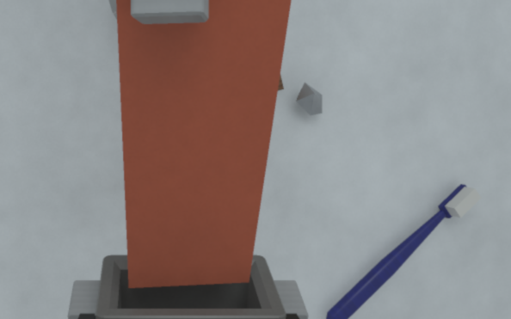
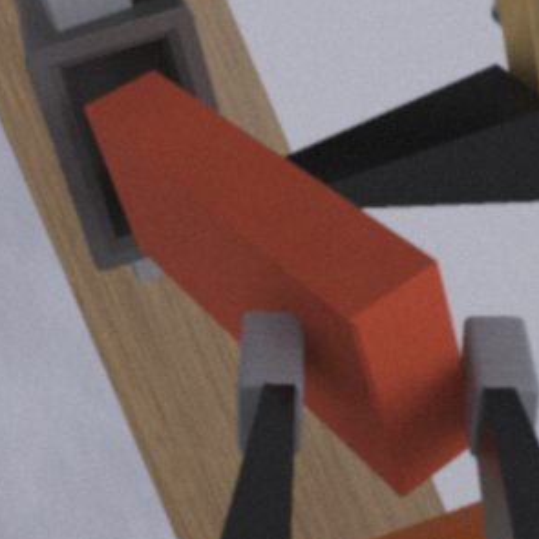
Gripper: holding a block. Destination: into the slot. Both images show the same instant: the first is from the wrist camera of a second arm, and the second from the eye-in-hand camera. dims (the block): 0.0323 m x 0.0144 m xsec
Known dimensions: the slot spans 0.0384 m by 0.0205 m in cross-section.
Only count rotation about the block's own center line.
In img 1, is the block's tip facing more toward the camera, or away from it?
away
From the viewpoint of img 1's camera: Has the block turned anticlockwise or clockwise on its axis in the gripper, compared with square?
anticlockwise
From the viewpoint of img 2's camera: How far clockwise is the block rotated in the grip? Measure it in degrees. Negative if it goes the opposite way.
-18.1
